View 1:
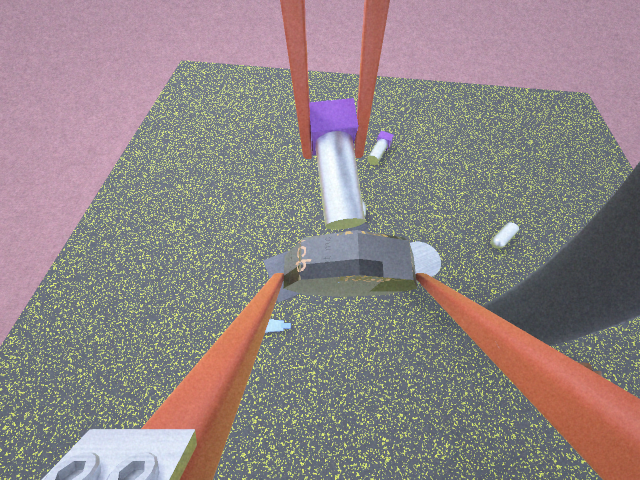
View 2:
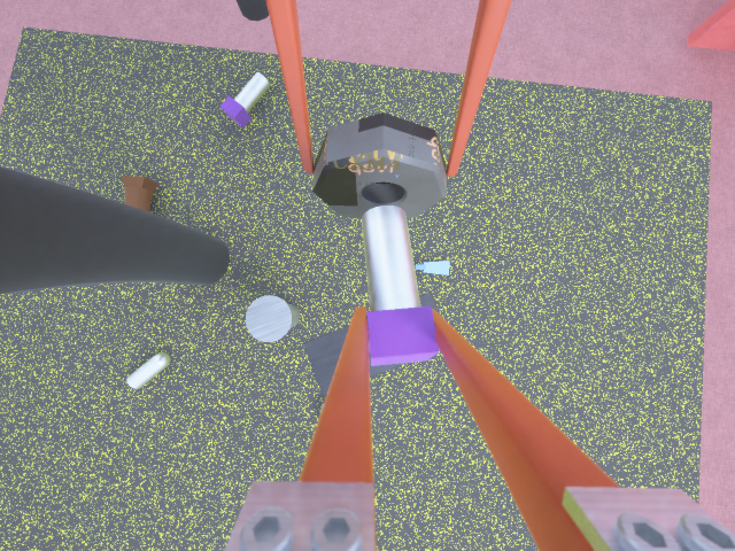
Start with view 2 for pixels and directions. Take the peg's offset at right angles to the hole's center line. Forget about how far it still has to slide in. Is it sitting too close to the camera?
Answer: Yes

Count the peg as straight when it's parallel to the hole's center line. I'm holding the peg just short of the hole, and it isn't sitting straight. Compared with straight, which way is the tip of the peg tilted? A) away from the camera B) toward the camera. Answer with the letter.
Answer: A

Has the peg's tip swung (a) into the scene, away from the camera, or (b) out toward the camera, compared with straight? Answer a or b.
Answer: a

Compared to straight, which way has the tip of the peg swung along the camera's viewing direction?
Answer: Away from the camera

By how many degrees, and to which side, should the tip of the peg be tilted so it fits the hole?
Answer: 7° to the right

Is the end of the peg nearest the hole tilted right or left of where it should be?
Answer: left
